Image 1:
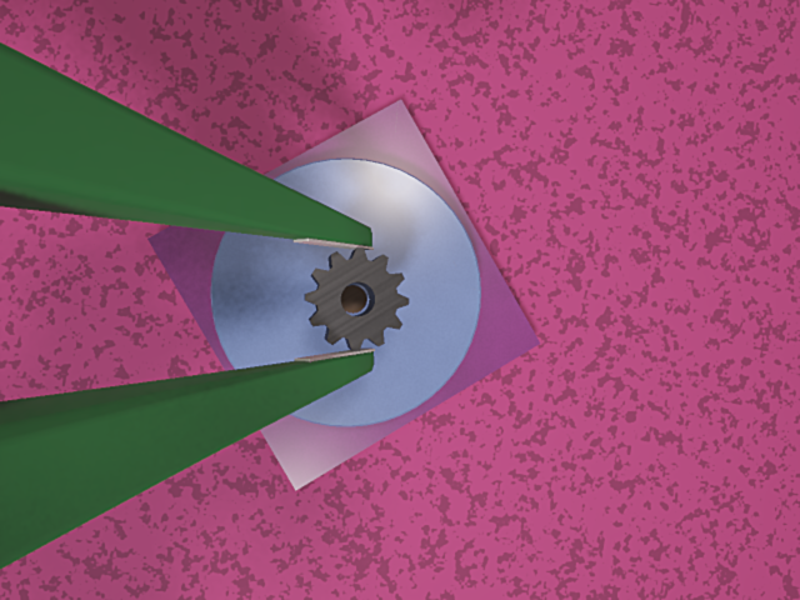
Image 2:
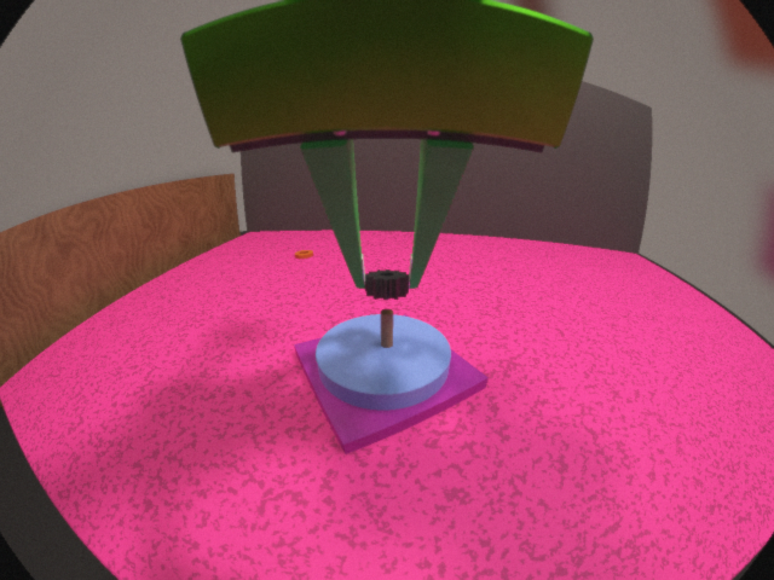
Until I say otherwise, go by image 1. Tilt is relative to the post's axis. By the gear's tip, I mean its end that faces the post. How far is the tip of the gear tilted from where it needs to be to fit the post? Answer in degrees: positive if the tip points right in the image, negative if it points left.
-6°

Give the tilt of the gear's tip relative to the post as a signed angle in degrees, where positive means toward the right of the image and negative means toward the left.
-6°
